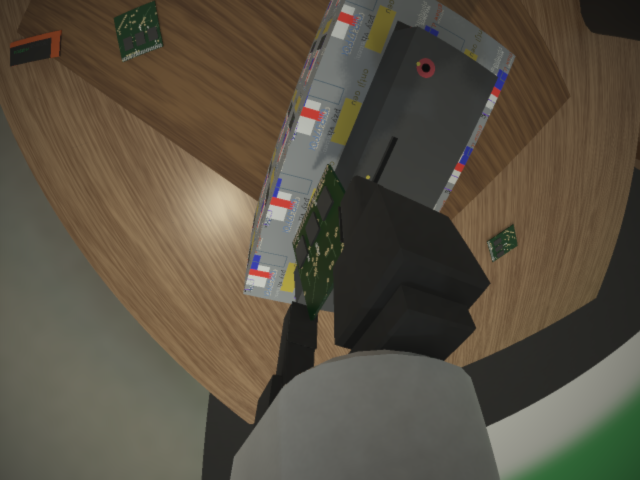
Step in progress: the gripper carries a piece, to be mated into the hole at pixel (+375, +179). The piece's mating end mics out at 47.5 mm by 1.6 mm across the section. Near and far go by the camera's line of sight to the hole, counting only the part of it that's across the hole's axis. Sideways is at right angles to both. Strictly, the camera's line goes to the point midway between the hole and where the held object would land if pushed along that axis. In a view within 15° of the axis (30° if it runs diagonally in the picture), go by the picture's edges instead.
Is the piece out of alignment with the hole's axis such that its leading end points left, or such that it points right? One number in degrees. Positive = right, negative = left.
-3
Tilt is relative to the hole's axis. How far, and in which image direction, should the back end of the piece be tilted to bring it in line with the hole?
3° to the left
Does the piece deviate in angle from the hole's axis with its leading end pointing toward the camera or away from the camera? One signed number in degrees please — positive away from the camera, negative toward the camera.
-8
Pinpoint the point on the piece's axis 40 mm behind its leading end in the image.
(328, 261)
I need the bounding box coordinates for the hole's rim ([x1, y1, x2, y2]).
[354, 135, 398, 220]
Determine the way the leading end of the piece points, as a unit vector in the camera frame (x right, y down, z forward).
[-0.21, -0.62, 0.75]
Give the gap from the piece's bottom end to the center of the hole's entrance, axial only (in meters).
0.0097 m
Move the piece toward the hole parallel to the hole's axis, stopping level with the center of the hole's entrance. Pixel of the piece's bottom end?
(308, 197)
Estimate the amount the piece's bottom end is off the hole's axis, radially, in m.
0.0364 m
